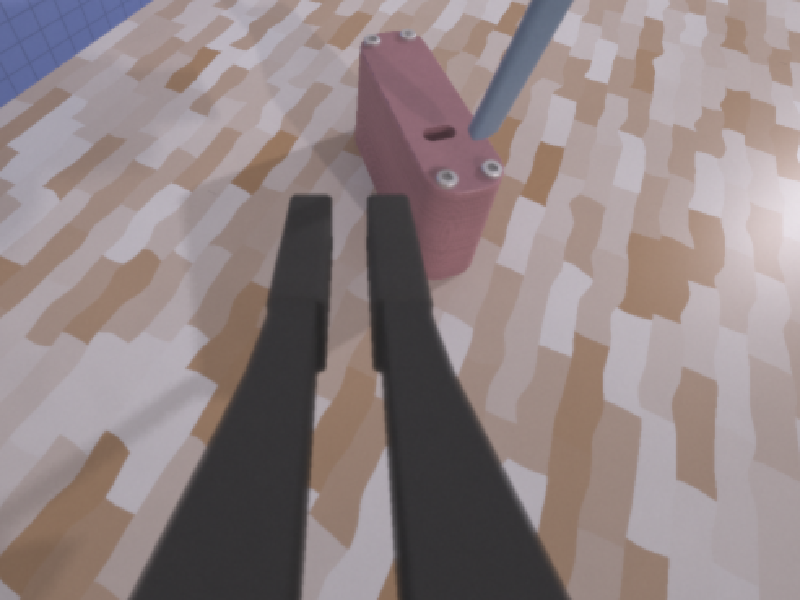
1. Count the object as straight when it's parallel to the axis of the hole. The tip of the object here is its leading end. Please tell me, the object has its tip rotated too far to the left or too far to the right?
Too far to the left.
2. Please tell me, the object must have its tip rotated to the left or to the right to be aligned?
To the right.
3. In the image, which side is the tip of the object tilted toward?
Left
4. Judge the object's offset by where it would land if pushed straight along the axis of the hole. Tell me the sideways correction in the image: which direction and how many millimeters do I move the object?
Left, 11.8 mm
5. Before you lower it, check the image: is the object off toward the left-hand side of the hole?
No
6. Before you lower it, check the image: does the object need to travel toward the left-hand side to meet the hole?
Yes
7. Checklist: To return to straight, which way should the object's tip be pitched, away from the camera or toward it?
The tip should be pitched 9.3° toward the camera.
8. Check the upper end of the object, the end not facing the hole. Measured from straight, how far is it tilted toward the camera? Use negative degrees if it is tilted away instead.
9.3°
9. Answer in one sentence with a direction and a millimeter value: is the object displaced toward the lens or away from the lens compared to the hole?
It is displaced 5.6 mm toward the lens.
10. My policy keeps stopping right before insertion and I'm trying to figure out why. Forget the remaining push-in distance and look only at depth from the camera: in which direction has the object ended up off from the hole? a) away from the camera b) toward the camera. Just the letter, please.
b
